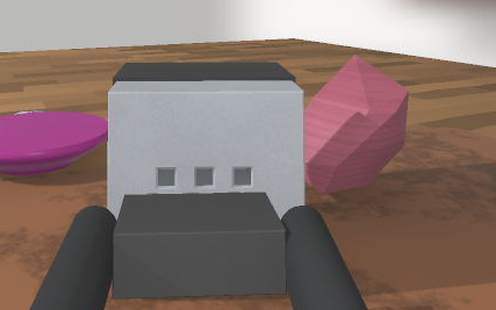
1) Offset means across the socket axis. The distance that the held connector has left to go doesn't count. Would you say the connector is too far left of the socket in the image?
Yes
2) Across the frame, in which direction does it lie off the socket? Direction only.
left
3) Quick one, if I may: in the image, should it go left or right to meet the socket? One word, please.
right
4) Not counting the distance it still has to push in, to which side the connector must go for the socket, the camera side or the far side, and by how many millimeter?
To the camera side, 1.8 mm.
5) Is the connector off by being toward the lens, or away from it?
Away from the lens, 1.8 mm.
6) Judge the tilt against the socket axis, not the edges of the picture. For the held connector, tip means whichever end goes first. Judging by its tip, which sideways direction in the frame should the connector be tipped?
Right
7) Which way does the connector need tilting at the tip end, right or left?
Right
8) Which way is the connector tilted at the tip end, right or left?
Left
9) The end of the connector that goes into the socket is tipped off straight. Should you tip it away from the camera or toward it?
toward
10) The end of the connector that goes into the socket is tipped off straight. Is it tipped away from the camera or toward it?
away
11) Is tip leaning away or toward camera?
away
